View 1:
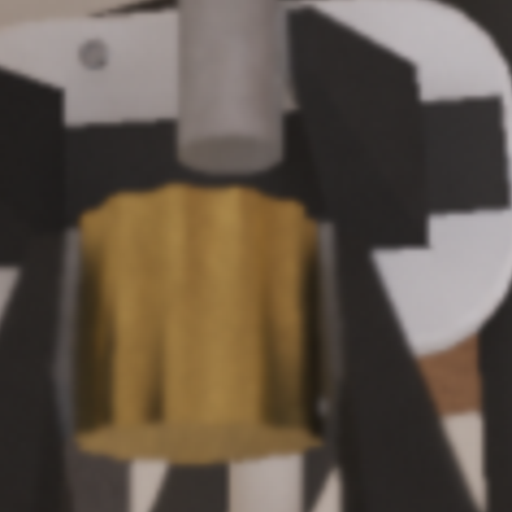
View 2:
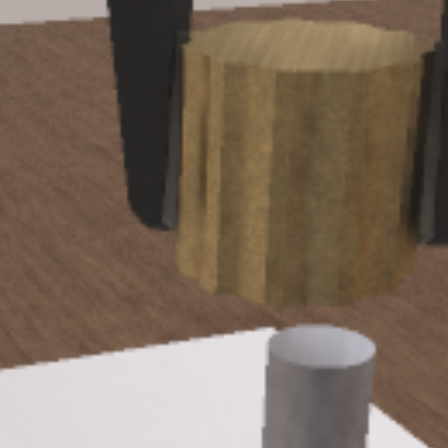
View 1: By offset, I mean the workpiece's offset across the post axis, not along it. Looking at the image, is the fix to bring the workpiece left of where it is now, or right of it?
The fix is to bring it right.
